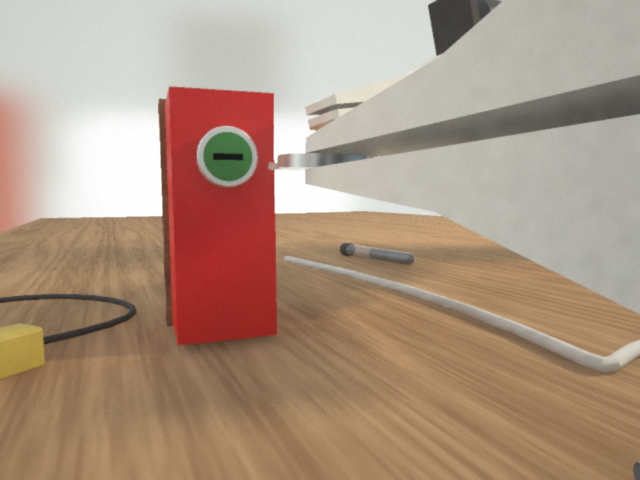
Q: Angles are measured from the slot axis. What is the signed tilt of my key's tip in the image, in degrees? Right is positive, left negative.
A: -2°
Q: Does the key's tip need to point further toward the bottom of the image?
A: Yes
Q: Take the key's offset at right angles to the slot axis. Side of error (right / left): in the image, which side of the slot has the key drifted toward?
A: Right
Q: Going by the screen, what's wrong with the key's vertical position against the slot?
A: It's low
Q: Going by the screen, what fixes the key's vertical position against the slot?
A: Bring it higher
